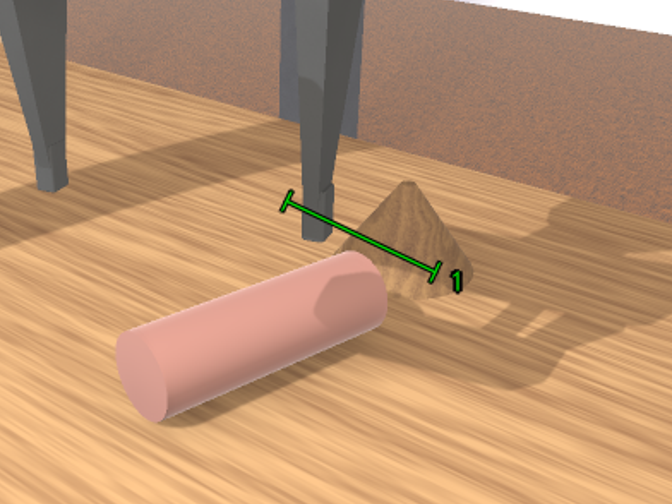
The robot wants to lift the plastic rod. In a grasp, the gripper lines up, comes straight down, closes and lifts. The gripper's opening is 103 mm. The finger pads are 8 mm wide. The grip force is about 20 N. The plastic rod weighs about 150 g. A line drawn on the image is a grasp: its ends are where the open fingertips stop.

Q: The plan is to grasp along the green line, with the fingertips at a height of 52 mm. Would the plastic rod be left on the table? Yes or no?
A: Yes
